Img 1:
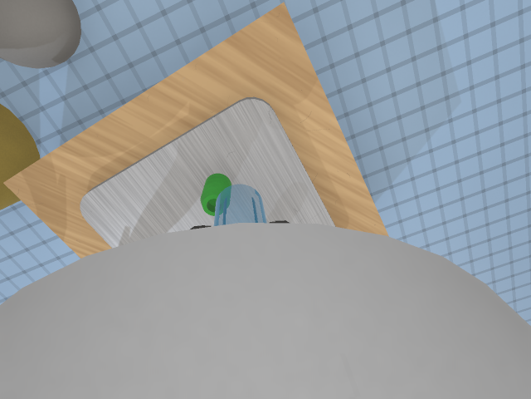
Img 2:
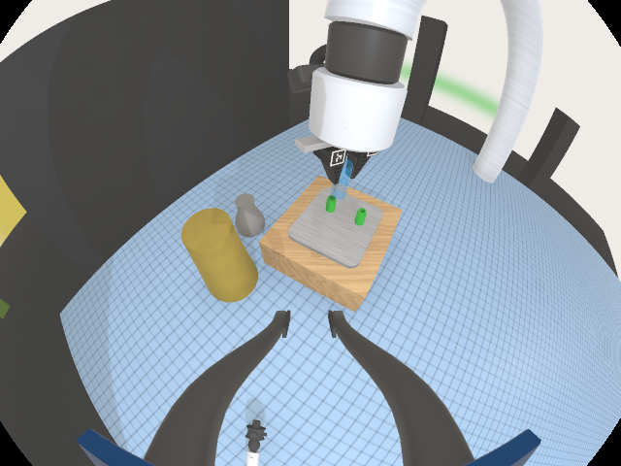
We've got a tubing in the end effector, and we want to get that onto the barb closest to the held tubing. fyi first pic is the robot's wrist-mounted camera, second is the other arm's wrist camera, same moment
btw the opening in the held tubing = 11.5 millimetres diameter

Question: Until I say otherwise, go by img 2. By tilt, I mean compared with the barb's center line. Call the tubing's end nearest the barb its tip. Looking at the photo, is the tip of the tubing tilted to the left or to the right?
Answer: To the left.

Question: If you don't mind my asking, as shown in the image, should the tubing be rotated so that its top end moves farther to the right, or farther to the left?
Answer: Its top end should move 2° farther to the left.

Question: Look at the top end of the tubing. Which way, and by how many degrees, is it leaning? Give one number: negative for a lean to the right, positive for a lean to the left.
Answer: -2°

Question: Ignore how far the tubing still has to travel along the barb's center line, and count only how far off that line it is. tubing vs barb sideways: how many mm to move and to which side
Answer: 6.7 mm, left

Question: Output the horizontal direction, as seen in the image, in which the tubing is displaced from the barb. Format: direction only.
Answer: right

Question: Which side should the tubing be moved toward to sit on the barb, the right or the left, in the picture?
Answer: left

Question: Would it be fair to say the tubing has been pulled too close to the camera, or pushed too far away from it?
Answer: pushed

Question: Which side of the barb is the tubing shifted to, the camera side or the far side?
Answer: The far side, 6.2 mm.

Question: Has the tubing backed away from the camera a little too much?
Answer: Yes

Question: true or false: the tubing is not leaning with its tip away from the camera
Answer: true

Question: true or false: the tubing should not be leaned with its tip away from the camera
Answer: false
